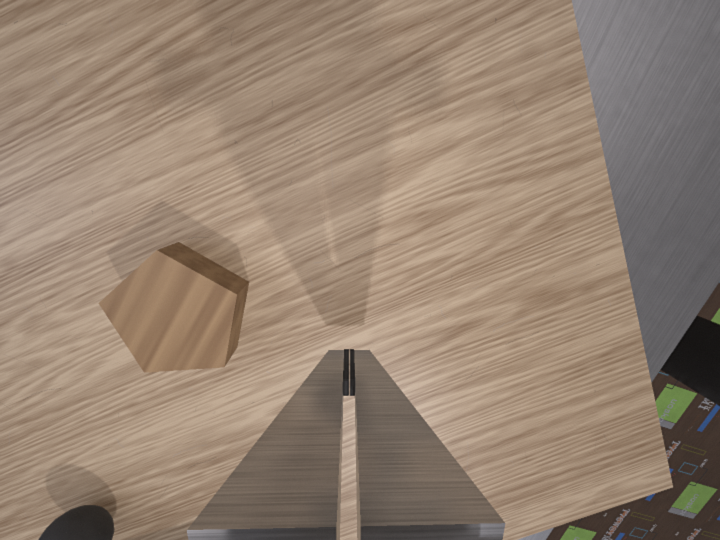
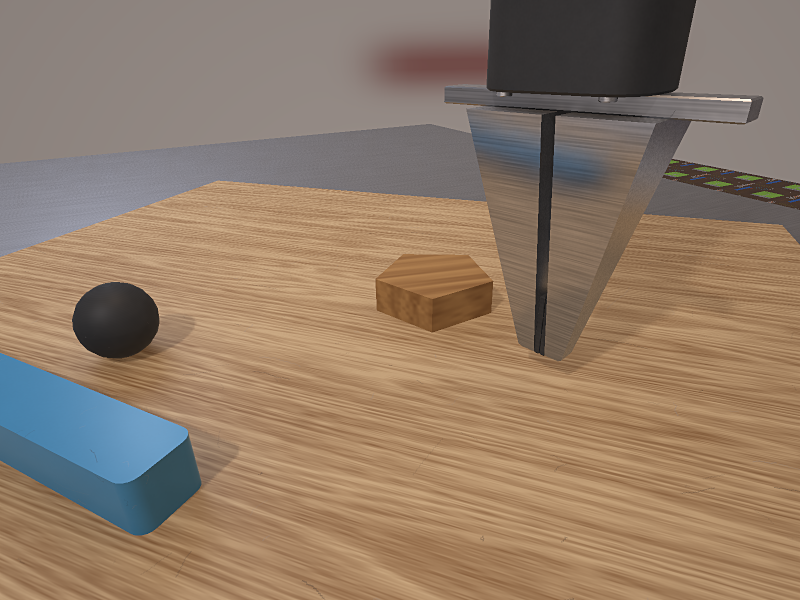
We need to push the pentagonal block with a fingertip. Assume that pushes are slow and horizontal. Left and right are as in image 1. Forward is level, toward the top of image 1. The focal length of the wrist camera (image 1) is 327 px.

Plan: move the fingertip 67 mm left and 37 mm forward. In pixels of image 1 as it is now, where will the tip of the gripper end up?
(195, 283)

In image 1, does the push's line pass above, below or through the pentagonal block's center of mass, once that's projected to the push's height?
Above it

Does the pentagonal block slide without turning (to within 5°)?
No.

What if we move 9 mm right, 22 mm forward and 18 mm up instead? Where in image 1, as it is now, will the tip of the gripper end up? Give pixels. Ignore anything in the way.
(370, 329)

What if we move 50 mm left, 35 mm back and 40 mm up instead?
(219, 492)

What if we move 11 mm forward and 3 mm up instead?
(348, 337)
